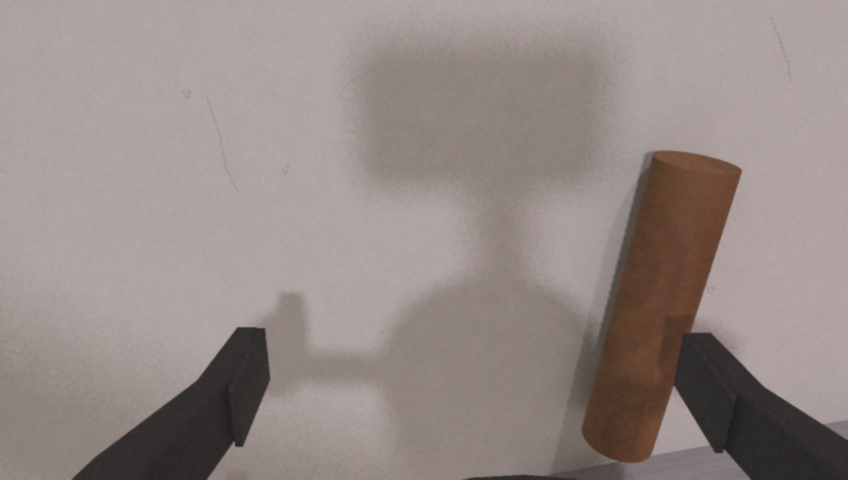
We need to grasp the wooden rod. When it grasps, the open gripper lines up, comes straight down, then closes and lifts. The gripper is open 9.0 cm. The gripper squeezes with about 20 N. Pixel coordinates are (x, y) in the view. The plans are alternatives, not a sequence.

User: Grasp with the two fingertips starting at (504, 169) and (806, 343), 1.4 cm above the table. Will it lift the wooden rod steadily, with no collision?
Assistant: No.

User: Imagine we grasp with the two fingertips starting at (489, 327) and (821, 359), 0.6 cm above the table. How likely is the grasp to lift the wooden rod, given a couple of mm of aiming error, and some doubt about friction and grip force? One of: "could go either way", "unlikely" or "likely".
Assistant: likely

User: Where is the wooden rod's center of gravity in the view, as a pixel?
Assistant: (652, 313)

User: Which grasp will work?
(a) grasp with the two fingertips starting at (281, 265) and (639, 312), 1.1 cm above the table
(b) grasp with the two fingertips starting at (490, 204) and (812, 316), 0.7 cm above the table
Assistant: (b)

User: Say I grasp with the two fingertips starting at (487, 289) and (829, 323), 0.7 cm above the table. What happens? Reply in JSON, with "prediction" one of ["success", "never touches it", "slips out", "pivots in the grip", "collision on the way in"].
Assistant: {"prediction": "success"}

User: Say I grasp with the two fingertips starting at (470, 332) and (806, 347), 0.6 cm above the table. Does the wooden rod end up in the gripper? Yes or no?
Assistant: Yes
